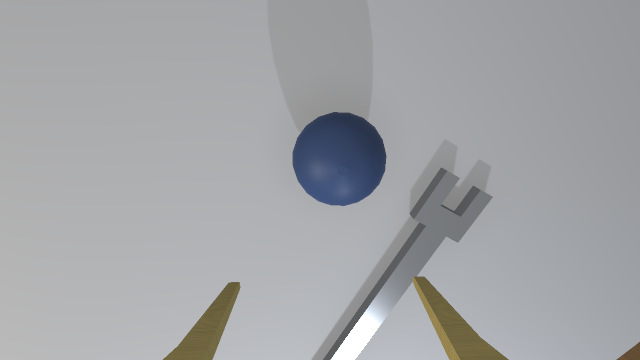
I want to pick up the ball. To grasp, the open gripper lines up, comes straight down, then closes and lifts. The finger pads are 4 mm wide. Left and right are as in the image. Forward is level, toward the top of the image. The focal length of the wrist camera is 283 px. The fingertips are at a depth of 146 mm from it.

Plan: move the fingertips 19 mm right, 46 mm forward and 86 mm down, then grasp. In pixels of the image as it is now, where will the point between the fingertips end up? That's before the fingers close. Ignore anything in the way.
(348, 159)

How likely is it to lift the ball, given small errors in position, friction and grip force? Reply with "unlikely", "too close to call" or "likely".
likely

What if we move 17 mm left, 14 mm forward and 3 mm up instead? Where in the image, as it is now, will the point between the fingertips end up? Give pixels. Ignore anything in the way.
(291, 260)

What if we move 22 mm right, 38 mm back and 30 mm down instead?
(358, 302)

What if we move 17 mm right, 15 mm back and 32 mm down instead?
(351, 270)

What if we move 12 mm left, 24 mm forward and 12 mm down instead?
(303, 228)

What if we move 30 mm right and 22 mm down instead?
(375, 258)

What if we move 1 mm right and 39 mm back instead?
(327, 342)

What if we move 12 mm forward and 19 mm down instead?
(325, 242)

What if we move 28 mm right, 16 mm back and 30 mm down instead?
(370, 274)
